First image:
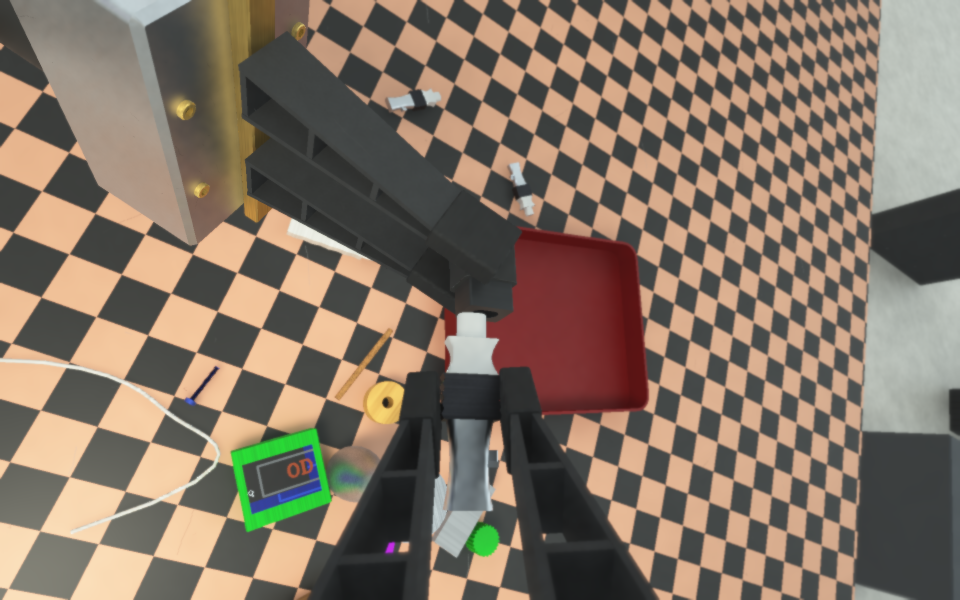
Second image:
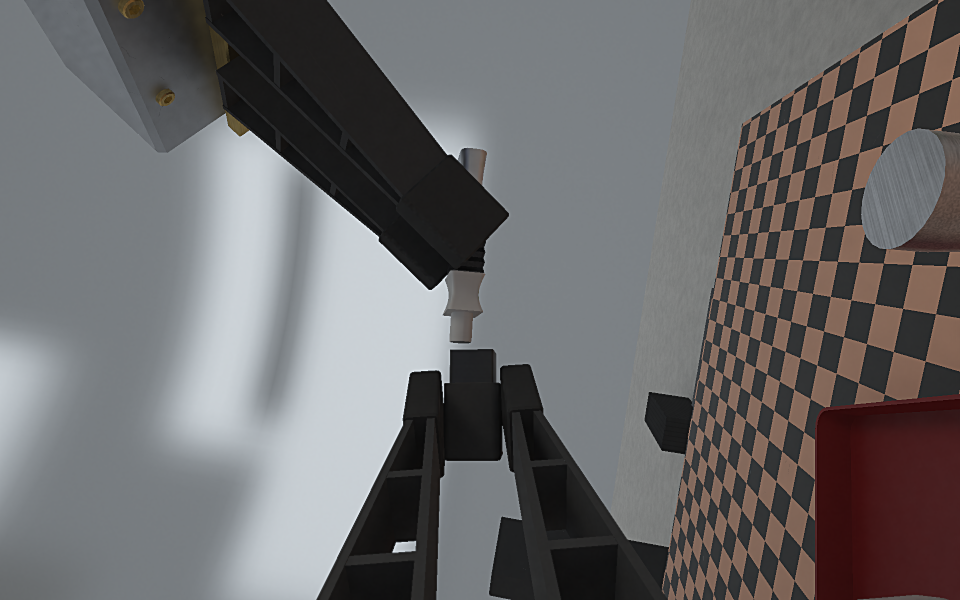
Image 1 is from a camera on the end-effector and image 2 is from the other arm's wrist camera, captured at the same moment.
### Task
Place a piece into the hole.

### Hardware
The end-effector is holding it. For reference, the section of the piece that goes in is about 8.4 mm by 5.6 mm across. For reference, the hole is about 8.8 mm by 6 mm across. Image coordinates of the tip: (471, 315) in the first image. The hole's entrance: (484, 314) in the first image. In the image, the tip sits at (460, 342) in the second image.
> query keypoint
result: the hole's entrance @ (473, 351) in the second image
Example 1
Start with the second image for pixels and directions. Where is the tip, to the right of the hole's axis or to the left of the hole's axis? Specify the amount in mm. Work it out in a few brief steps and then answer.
Tip at (460, 342), hole at (473, 351)
Gap along the axis ≈ 2.1 mm
Pushed straight in, it lands at (460, 350)
Its miss has a component of 13.7 px to the left
Scale that way ≈ 3.68 px/mm
Offset = 13.7 / 3.68 = 3.7 mm
Answer: left, 3.7 mm

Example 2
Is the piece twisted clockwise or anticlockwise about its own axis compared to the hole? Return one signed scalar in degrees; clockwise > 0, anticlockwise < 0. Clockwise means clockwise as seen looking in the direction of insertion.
-15

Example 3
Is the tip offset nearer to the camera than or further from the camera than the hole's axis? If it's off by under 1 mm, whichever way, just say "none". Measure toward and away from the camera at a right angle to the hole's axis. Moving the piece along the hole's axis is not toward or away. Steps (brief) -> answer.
The second image: tip at (460, 342), hole at (473, 351)
The first image: tip at (471, 315), hole at (484, 314)
Let g be the gap along the axis, d the offset away from the second image's camera, and s the offset to the right in the second image
s ≈ -3.7 mm
In the second image it looks 2.6 mm out along the axis: 1.0 g - 0.09 d = 2.6
In the first image it looks -3.6 mm across the axis (right is positive): 0.93 d - 0.36 s = -3.6
Solving: g = 2.1 mm, d = -5.3 mm
Answer: nearer

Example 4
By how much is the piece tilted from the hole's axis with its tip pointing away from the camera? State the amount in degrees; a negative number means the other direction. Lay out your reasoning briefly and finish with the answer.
Tip at (460, 342)
50 mm back along its center line: (471, 166)
If it were straight, that would be at (460, 167)
The difference has a component of 2.3 px nearer to the camera
At about 1.56 px/mm, that's 2.3 / 1.56 = 1.5 mm
Its tail end leans asin(1.5 / 50) = 2° that way, so its tip points further from the camera
Answer: 2

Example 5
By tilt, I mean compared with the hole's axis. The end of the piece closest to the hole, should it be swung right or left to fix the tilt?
It should be swung right.

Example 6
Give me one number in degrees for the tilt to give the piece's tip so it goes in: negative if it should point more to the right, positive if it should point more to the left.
-3°

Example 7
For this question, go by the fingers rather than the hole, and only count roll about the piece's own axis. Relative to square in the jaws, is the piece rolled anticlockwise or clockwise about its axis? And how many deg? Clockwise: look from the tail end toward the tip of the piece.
clockwise, 10 degrees

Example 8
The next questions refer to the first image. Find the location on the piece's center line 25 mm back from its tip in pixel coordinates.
(469, 402)

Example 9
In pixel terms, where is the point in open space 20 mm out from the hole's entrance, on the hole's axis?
(486, 379)

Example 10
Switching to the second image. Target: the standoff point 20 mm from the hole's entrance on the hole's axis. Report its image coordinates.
(473, 281)

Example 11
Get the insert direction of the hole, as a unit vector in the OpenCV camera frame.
[0.00, 0.98, -0.19]

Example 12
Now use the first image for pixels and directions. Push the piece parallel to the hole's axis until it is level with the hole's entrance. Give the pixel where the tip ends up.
(471, 308)
